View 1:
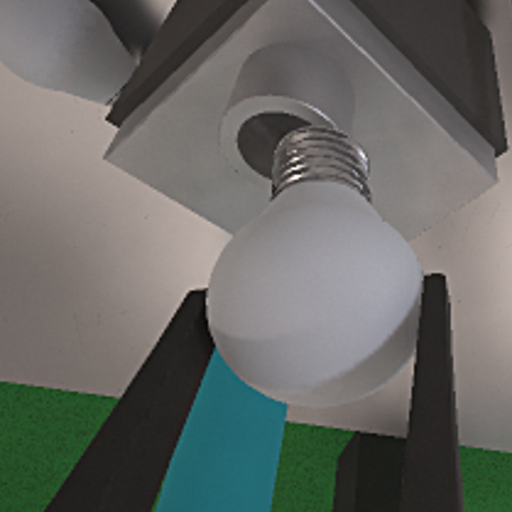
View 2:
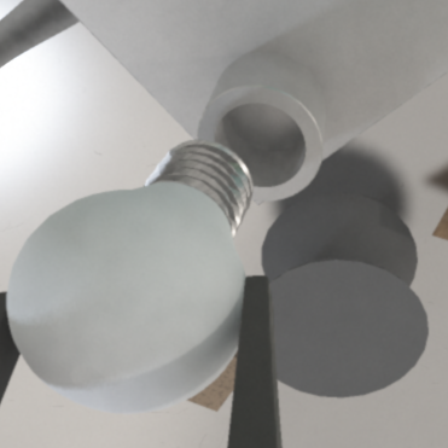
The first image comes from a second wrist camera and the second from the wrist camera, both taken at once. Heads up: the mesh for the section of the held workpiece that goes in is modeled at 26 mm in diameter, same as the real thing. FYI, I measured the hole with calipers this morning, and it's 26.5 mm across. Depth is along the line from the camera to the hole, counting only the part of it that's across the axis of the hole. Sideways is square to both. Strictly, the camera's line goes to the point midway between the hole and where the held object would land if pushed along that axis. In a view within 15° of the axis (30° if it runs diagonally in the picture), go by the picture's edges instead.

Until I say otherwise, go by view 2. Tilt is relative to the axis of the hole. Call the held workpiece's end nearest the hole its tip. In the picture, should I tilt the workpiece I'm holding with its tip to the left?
Yes

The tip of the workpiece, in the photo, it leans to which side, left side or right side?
right

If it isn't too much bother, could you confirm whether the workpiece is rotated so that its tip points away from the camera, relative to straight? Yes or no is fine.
No

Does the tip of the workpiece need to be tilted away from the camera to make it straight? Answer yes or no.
yes

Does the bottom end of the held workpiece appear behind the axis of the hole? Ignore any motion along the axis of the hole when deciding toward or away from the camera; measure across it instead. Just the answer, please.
yes

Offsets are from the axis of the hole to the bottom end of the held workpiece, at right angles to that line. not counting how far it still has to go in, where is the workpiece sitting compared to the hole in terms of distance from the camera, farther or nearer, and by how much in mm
farther, 9 mm
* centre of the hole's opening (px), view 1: (285, 150)
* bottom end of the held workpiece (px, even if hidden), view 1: (322, 162)
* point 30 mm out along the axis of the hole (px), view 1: (268, 215)
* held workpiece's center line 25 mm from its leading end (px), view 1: (323, 218)
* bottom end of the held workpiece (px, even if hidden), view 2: (209, 180)
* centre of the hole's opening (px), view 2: (260, 146)
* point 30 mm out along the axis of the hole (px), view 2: (248, 196)
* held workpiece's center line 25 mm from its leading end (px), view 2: (181, 226)
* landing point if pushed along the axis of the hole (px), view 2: (216, 160)
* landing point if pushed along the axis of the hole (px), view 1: (327, 136)
